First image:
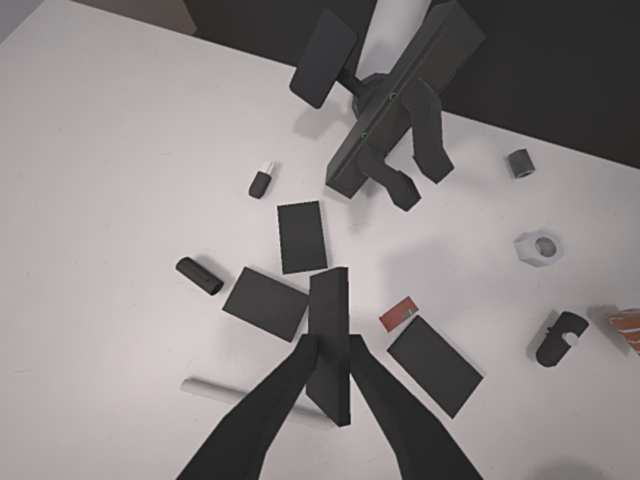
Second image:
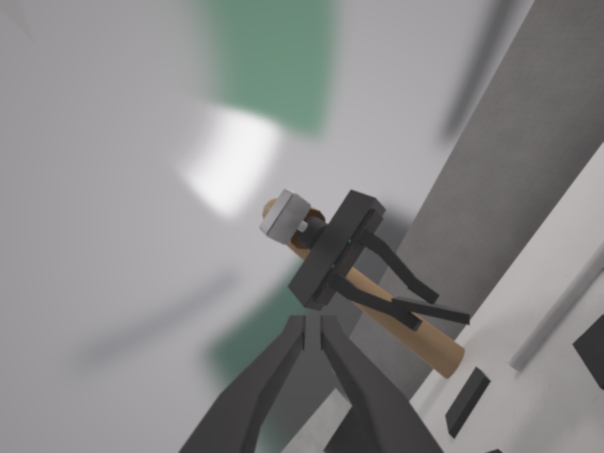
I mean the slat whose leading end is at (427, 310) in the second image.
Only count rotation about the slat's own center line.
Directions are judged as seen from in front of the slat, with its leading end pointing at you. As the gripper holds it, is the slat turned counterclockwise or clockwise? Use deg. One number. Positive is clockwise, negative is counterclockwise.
-26

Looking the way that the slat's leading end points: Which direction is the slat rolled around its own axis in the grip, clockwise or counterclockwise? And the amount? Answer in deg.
clockwise, 26 degrees
